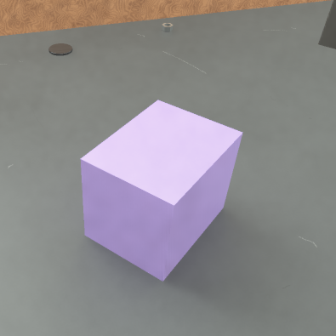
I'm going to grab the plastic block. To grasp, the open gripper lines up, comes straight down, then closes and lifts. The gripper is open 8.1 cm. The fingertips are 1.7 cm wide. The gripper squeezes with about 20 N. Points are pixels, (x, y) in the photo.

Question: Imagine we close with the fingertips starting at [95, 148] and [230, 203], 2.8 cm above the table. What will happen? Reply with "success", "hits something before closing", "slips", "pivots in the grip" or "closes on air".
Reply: success
